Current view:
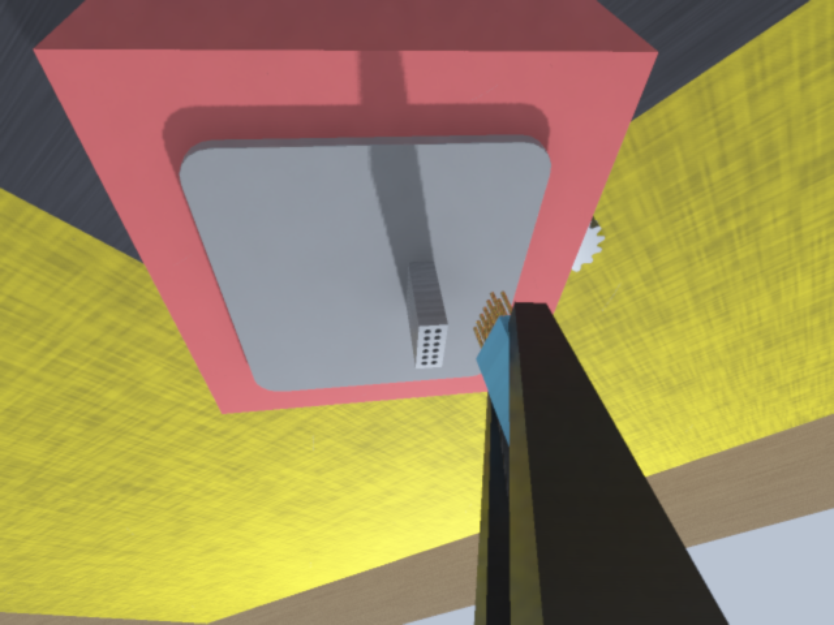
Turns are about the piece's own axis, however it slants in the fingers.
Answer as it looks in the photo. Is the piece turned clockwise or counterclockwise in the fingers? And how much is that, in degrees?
clockwise, 7°
